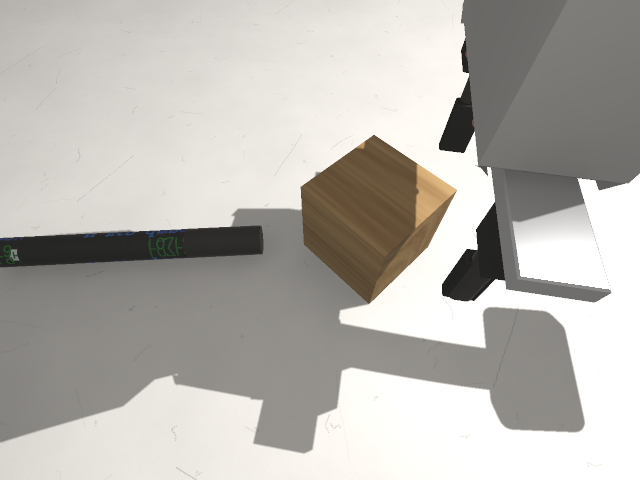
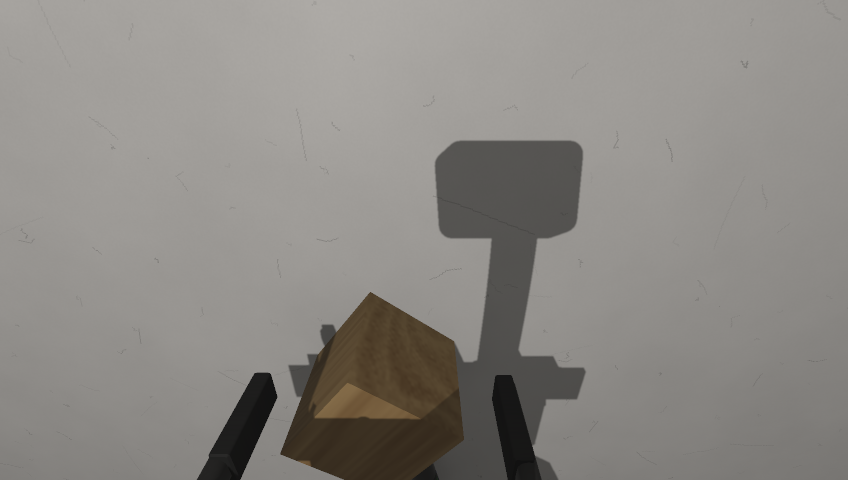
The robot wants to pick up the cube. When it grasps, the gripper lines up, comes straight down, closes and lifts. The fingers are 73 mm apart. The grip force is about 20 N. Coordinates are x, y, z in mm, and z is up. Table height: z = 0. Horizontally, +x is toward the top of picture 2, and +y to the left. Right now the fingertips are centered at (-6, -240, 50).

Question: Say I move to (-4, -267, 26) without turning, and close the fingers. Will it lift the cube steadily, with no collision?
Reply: No
